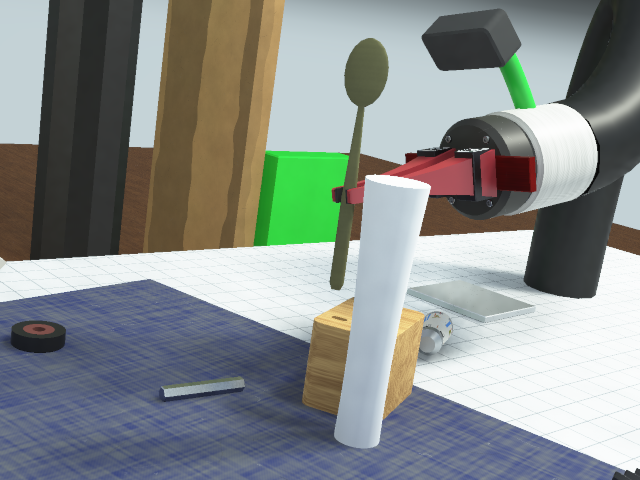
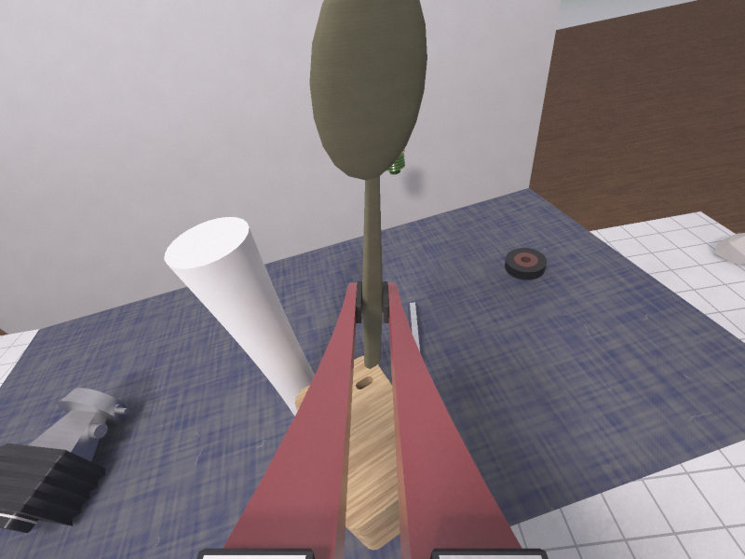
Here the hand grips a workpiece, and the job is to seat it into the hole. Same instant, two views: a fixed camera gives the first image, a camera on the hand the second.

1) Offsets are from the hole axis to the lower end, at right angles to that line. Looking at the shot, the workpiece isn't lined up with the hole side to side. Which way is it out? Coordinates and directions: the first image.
Left

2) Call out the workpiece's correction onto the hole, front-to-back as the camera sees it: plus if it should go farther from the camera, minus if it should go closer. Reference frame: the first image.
-5.2 mm

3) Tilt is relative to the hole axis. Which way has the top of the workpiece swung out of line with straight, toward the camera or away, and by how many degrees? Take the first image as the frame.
Away from the camera, 11.8°

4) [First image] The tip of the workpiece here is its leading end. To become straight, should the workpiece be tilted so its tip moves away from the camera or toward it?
It should be tilted so its tip moves away from the camera.

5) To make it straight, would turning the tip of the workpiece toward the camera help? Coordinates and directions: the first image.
No
